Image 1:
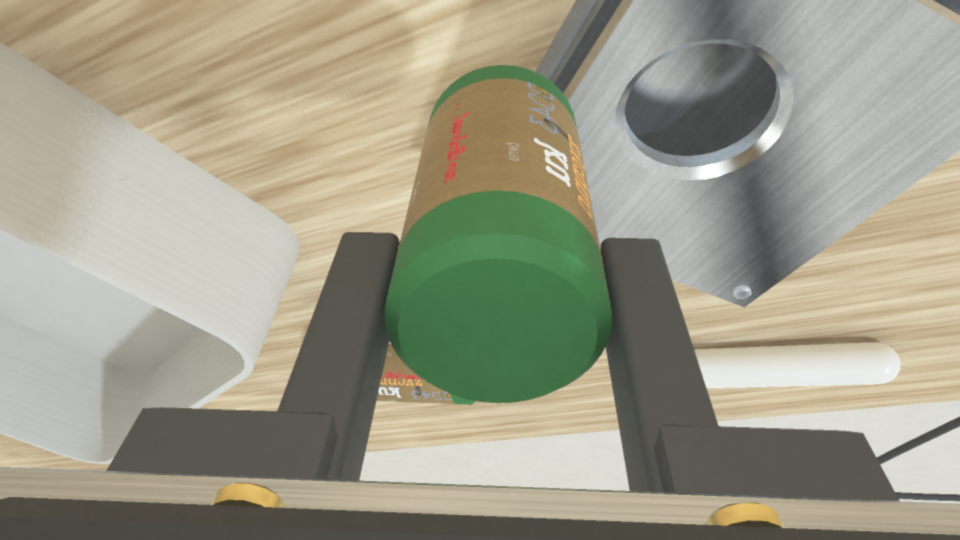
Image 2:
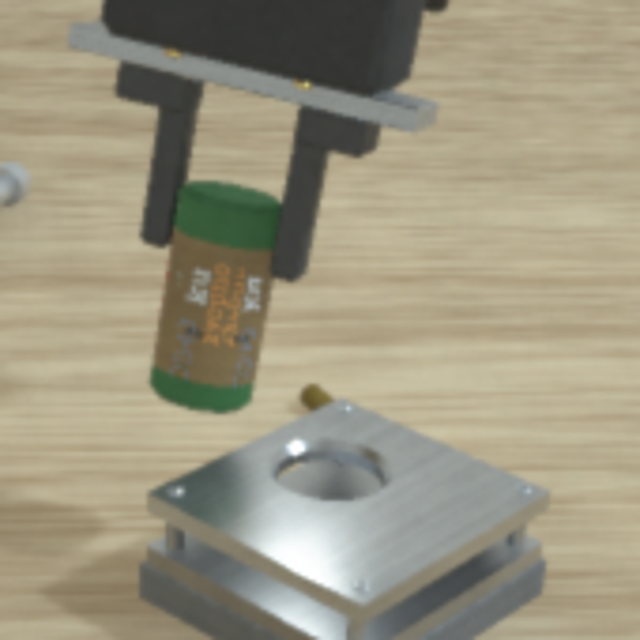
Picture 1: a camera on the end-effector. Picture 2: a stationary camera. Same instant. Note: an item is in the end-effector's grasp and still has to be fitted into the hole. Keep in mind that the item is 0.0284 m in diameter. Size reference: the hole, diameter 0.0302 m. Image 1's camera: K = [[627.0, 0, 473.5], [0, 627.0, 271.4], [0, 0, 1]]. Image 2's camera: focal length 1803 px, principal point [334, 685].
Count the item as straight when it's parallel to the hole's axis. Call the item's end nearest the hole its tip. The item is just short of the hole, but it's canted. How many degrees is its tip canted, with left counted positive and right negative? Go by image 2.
+8°
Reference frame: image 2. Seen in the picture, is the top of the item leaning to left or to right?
right
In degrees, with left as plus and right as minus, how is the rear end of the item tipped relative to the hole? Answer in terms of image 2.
-8°
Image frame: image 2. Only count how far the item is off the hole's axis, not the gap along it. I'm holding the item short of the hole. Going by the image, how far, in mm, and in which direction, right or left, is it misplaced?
37 mm, left
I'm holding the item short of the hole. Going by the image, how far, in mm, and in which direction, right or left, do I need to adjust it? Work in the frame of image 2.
37 mm, right
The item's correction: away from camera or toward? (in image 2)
Toward the camera.
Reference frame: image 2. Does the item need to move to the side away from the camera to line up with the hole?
No
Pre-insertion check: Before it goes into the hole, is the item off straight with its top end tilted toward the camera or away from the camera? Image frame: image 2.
Its top end is tilted 10° away from the camera.
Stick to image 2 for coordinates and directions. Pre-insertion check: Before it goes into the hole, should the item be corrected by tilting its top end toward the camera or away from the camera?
Its top end should be tilted 10° toward the camera.
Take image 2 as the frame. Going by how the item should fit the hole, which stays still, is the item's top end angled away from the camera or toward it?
The top end is angled 10 degrees away from the camera.
